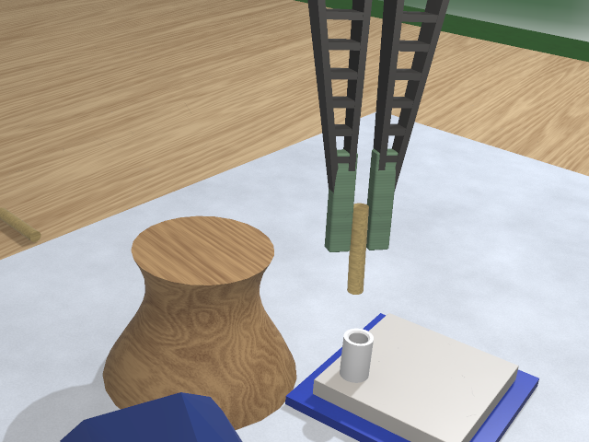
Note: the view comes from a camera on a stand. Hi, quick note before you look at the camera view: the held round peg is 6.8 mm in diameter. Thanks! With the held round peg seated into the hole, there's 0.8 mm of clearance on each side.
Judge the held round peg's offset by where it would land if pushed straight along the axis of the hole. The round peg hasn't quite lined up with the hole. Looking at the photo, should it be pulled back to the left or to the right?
It should be pulled back to the right.

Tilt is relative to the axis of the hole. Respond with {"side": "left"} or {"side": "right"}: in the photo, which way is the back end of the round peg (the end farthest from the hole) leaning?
{"side": "left"}

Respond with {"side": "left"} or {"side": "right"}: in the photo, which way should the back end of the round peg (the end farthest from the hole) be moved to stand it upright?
{"side": "right"}

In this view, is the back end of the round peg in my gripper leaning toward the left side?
Yes
